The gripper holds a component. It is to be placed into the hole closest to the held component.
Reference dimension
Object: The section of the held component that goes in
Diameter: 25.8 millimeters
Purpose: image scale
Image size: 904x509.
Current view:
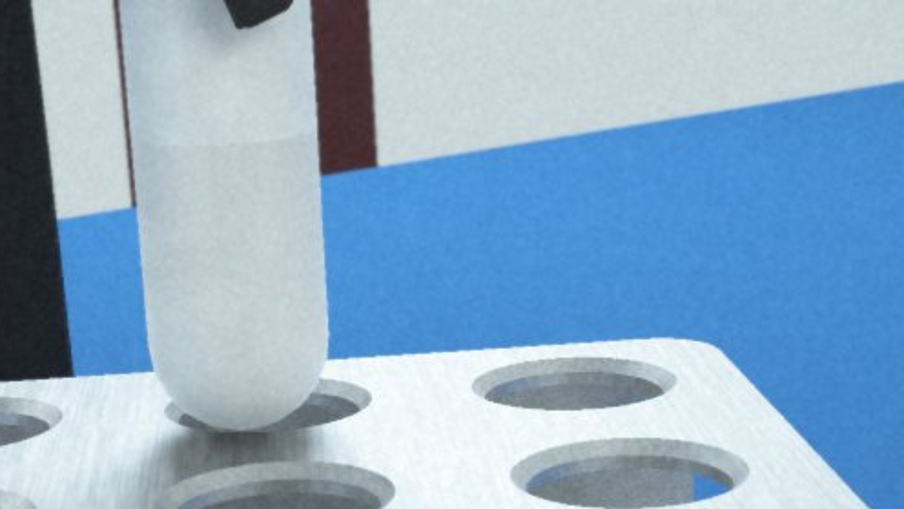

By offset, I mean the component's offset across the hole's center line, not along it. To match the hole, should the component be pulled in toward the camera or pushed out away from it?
Pushed out

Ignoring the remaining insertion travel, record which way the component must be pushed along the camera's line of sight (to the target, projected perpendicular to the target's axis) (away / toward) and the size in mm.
Away, 11.9 mm

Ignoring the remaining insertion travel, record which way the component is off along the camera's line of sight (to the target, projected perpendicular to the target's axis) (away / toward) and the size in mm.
Toward, 11.9 mm

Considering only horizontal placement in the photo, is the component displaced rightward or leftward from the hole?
It's displaced leftward.
